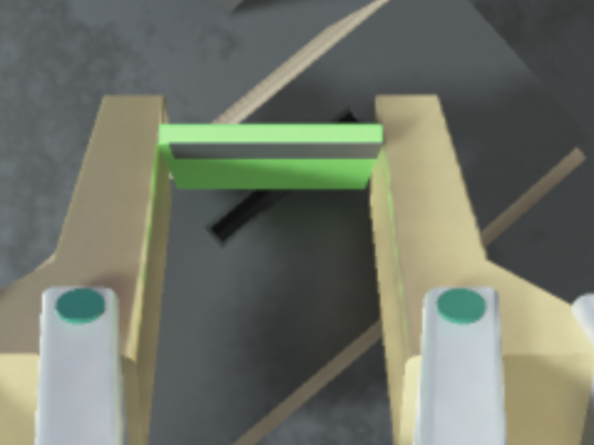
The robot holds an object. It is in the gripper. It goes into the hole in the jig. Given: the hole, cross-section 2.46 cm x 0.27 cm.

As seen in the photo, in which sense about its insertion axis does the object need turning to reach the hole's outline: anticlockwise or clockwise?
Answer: anticlockwise

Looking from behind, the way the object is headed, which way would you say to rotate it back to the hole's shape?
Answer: Counterclockwise.

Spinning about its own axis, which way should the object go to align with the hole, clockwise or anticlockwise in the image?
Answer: It should go anticlockwise.

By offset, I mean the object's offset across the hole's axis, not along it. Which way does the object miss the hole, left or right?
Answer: left

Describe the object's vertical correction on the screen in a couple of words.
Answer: Move it up

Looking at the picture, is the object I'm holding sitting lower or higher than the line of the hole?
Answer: lower

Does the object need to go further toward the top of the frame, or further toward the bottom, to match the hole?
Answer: Further toward the top
